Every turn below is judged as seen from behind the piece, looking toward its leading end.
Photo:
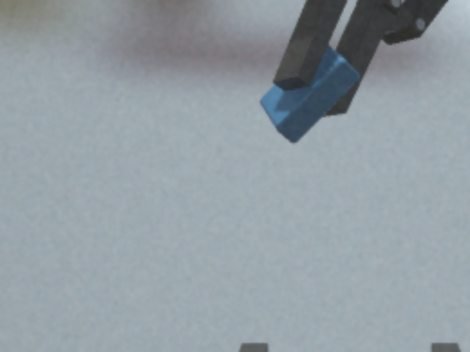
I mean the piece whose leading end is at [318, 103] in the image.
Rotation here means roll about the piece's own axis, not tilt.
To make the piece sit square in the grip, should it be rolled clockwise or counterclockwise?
Clockwise
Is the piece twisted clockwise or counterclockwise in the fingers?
Counterclockwise
